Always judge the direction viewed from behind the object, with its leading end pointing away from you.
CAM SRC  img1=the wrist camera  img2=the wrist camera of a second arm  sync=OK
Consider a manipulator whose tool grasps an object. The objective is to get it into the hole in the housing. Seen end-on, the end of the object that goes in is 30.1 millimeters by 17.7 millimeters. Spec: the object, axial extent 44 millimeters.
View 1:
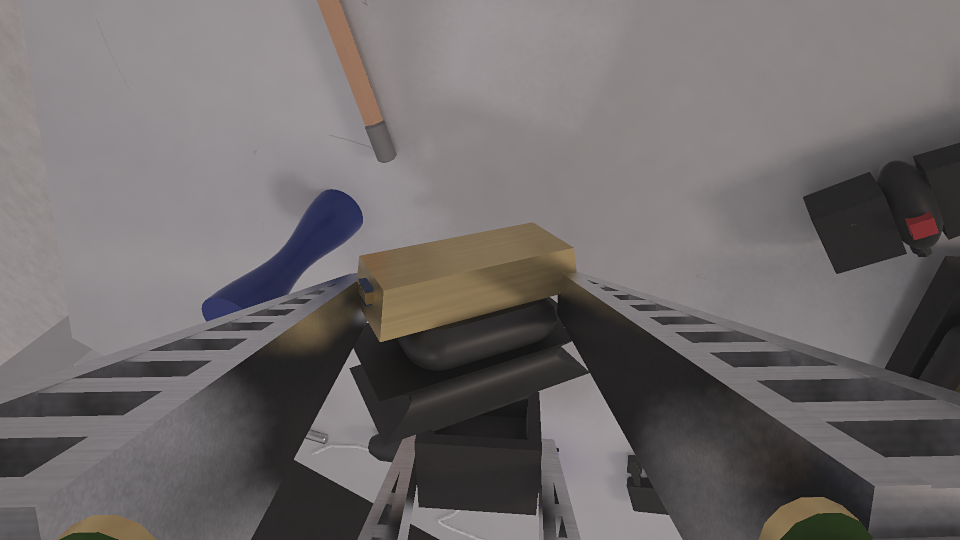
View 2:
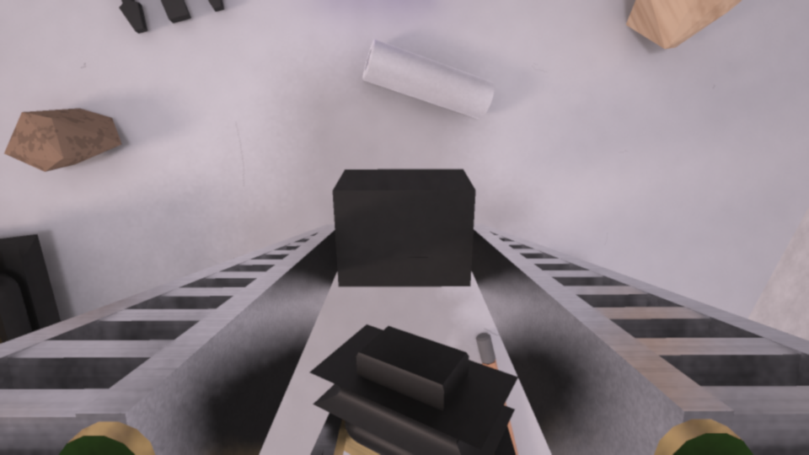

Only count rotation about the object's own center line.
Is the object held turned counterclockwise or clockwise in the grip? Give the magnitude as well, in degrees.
25 degrees counterclockwise

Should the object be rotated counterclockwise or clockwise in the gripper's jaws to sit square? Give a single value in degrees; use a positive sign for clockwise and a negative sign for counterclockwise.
25
